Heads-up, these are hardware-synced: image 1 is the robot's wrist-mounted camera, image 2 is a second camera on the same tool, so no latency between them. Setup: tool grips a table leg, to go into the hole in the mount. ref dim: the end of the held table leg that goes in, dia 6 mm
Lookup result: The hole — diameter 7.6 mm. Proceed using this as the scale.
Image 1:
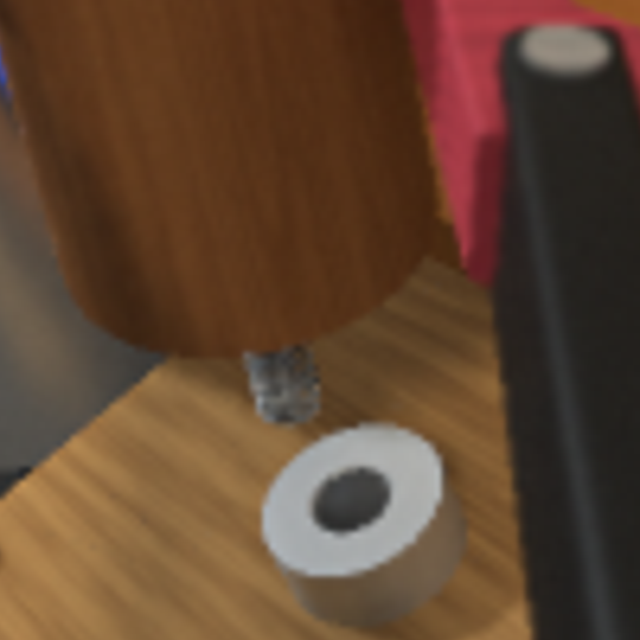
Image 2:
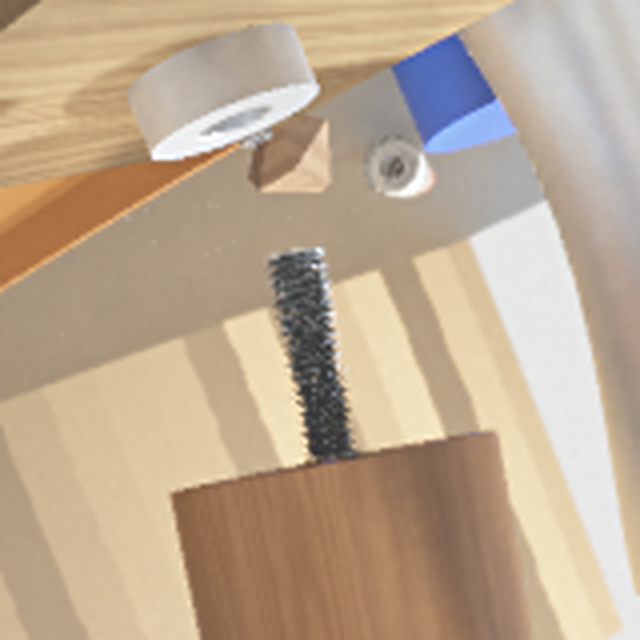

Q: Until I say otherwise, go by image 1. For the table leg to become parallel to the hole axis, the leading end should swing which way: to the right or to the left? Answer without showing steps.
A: Right
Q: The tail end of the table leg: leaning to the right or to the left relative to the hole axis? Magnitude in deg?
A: Right, 10 degrees
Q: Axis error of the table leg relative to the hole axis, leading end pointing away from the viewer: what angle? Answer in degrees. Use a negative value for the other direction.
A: 5
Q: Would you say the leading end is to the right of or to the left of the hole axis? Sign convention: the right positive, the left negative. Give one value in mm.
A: -1
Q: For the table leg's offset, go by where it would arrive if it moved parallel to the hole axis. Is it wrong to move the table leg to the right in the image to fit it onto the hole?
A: No
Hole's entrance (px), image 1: [351, 498]
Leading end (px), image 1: [290, 403]
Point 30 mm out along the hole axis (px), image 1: [227, 255]
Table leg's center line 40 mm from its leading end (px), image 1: [201, 29]
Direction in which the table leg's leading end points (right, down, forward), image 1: [0.21, 0.86, 0.45]
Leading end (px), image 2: [293, 252]
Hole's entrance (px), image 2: [235, 122]
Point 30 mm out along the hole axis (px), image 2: [350, 403]
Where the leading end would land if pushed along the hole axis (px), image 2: [238, 117]
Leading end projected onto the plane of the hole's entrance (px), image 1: [347, 516]
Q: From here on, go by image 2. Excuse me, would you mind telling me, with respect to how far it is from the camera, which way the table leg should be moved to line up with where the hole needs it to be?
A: Farther from the camera
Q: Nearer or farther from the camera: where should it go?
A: farther
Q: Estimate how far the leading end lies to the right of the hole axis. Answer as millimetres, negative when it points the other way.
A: 0
